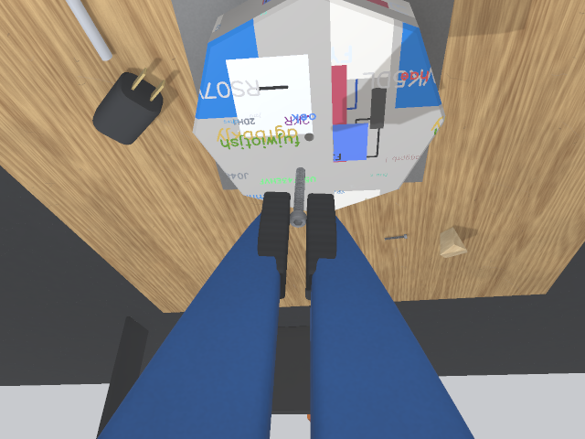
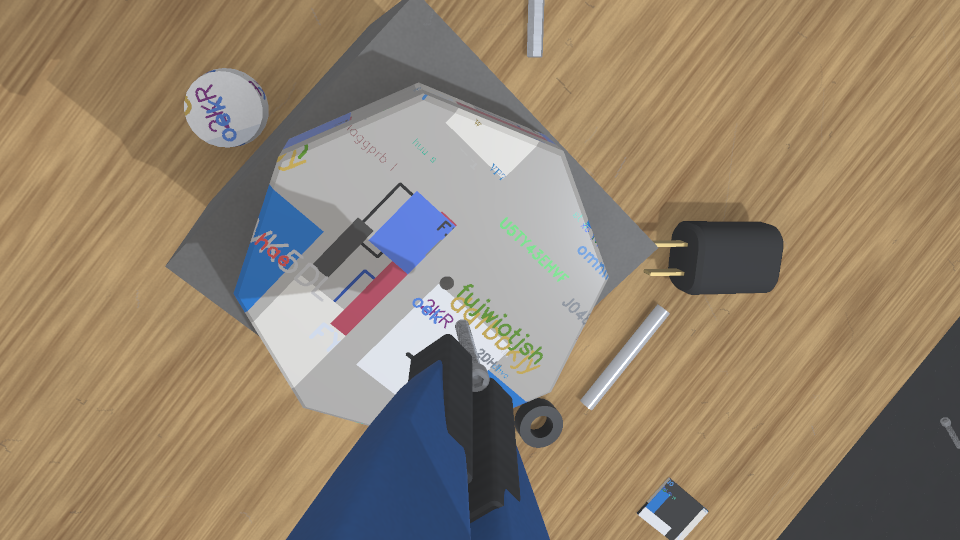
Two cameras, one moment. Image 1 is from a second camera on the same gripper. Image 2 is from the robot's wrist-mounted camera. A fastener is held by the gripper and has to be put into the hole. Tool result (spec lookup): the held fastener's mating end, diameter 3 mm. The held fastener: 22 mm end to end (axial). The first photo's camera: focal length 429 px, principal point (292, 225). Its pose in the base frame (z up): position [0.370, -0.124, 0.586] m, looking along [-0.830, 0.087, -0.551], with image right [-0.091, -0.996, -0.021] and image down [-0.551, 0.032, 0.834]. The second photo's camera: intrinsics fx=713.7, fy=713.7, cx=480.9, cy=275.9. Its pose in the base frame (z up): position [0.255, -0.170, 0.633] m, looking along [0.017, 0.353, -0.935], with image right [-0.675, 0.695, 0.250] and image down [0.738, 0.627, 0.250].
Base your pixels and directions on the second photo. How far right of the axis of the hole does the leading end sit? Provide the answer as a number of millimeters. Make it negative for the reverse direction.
+1.0
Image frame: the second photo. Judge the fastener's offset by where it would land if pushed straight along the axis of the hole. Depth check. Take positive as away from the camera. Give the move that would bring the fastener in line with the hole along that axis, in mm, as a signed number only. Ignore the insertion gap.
-2.3
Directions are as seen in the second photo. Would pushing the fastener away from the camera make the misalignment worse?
Yes
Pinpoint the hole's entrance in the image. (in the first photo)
(309, 137)
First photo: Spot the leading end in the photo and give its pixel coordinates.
(300, 170)
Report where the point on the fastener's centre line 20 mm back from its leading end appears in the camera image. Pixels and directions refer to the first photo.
(298, 216)
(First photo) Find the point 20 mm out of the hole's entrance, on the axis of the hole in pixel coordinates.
(308, 175)
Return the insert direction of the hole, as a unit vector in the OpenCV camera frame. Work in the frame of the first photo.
[0.04, -0.73, 0.68]
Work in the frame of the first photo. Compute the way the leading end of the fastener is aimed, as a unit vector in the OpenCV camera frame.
[0.05, -0.73, 0.68]
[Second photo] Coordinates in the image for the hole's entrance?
(446, 283)
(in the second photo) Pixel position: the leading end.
(462, 325)
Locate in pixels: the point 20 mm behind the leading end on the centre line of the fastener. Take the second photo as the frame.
(474, 374)
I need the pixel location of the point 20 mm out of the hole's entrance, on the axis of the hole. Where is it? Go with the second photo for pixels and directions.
(455, 320)
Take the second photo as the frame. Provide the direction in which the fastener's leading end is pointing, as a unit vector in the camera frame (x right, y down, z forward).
[-0.14, -0.38, 0.92]
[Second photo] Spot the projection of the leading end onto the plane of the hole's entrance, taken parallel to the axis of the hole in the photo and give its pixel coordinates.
(453, 291)
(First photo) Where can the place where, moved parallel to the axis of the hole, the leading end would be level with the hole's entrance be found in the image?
(301, 136)
